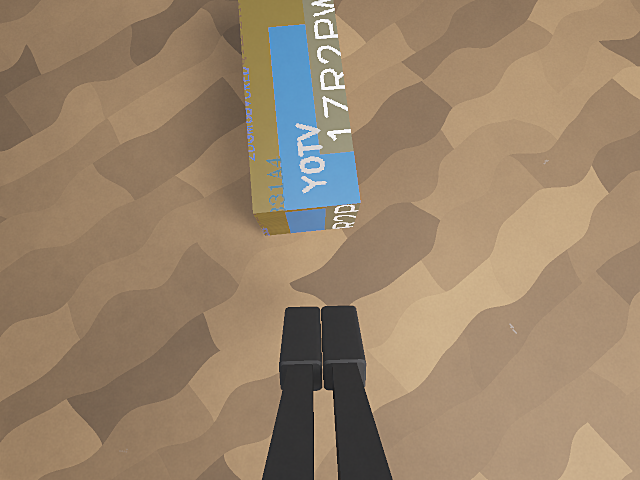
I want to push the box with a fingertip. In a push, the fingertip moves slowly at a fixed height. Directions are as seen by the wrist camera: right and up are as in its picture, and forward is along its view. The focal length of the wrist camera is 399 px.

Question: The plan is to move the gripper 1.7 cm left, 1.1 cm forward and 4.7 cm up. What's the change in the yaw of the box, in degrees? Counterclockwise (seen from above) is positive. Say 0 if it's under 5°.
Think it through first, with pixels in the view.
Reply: The push goes from (320, 318) to (267, 162).
In the view, it goes mostly up.
The center of mass is at (297, 116). Projected to the push's height, it's at (296, 104).
The push's line passes left of the center of mass.
Pushing up, left of the center of mass, turns it clockwise.
Answer: -9
